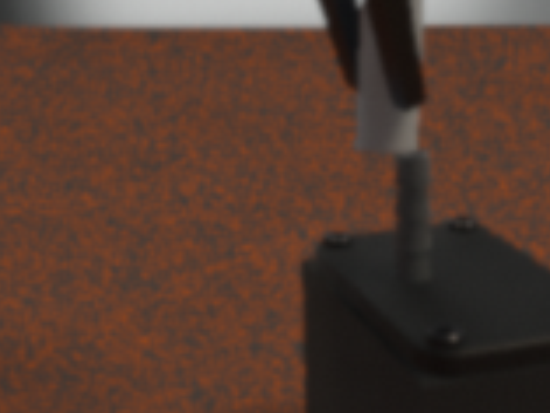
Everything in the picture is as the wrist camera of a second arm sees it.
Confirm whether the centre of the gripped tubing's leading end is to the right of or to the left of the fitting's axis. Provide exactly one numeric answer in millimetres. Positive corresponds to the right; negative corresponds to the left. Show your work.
Bottom at (386, 149), fitting at (413, 153)
Gap along the axis ≈ 1.7 mm
Pushed straight on, it lands at (386, 158)
Its miss has a component of 27.7 px to the left
Scale that way ≈ 5.09 px/mm
Offset = 27.7 / 5.09 = 5.4 mm
Final answer: -5.4
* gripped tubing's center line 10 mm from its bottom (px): (388, 97)
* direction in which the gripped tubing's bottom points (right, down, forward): [-0.02, 0.95, 0.30]
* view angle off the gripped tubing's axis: 82°
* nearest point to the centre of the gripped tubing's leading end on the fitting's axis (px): (414, 145)
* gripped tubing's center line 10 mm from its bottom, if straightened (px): (386, 98)
